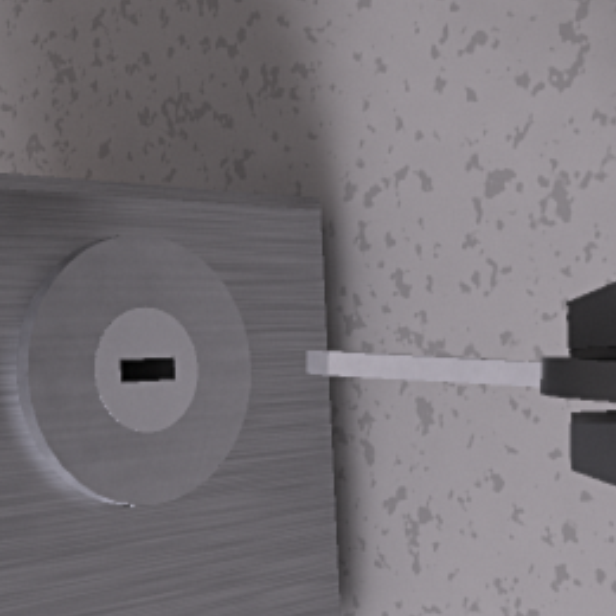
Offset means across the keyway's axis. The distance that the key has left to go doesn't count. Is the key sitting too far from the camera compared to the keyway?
No
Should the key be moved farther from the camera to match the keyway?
Yes
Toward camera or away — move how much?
4.4 mm away from the camera.
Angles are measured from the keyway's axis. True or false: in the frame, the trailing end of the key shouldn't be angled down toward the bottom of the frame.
True
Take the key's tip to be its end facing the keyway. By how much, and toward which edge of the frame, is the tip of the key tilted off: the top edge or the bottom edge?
5° toward the top edge
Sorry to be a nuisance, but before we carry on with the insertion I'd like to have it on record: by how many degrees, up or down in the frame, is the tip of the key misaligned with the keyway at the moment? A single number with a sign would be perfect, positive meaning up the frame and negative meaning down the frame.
+5°
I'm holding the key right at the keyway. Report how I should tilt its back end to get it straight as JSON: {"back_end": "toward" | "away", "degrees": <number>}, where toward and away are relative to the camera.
{"back_end": "toward", "degrees": 20}
